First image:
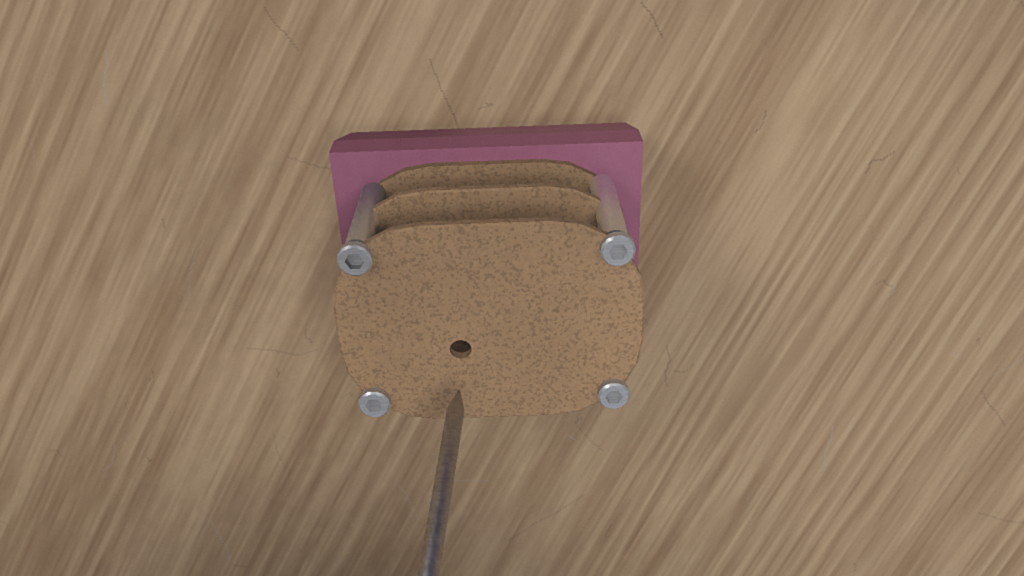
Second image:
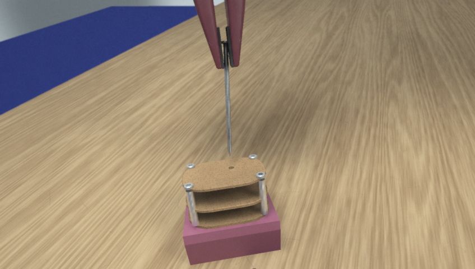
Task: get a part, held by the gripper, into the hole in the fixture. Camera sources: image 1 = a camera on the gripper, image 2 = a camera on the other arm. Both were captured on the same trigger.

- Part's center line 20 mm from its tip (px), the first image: [444, 477]
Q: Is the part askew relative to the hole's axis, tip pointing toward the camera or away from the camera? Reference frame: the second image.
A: Toward
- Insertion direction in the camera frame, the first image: [-0.01, -0.50, 0.87]
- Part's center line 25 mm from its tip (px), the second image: [228, 121]
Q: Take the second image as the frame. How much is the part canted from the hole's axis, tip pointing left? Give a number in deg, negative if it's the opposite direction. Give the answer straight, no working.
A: 5
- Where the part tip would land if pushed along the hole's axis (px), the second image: [231, 165]
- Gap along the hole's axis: 7.3 mm
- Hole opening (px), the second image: [231, 167]
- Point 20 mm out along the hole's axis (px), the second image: [227, 141]
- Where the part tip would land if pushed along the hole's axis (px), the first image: [460, 367]
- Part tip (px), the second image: [230, 155]
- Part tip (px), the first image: [458, 390]
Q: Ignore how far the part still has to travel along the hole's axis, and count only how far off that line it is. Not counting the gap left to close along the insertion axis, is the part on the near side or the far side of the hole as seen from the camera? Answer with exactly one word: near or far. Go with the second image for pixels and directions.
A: far
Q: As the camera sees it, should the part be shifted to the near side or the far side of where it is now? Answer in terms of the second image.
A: the near side
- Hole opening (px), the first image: [460, 349]
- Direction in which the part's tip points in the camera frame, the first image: [0.08, -0.65, 0.75]
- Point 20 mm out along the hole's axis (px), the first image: [456, 414]
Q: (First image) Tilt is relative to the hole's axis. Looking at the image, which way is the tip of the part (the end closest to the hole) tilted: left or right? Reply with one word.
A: right
